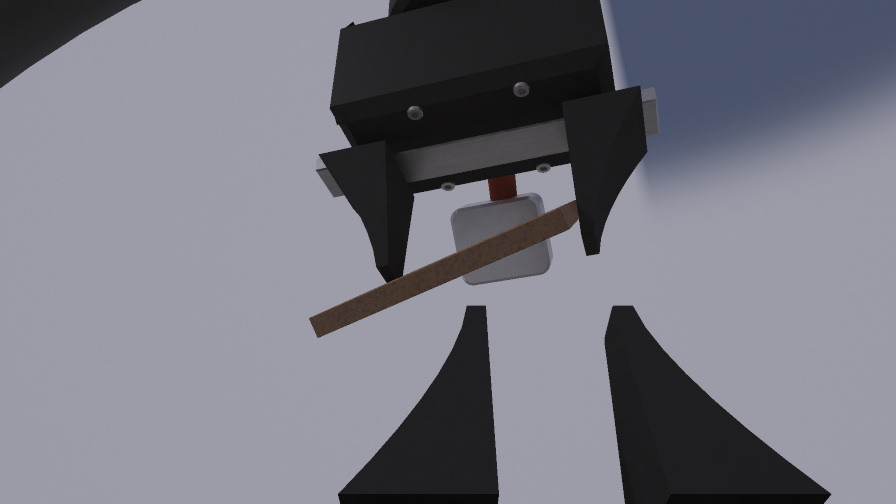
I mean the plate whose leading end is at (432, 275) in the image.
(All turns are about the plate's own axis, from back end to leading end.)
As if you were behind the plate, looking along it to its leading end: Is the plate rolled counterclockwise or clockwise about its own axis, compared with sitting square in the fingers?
Clockwise

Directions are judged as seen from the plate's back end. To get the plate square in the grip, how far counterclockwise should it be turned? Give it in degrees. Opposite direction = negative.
14
